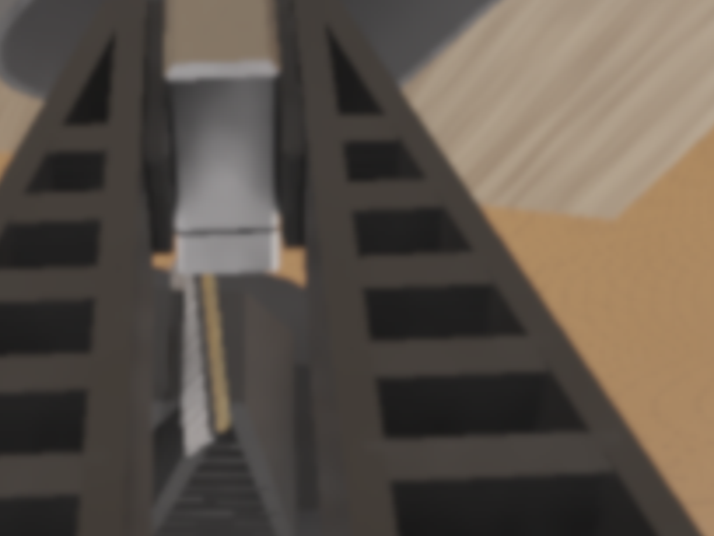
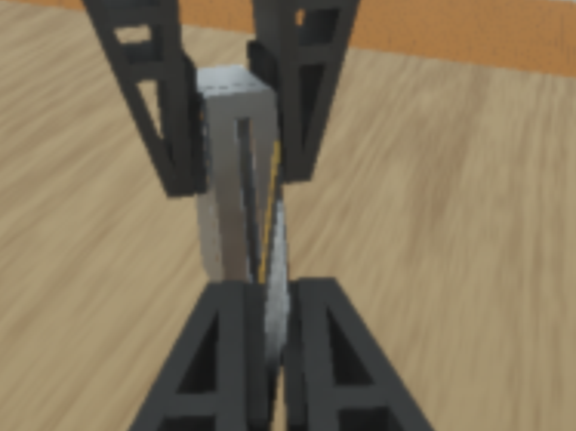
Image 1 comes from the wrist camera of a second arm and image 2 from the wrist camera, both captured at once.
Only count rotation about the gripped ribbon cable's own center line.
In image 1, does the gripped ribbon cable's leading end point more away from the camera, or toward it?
toward
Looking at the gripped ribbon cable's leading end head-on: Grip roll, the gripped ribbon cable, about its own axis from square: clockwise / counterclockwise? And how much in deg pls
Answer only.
counterclockwise, 6.8°
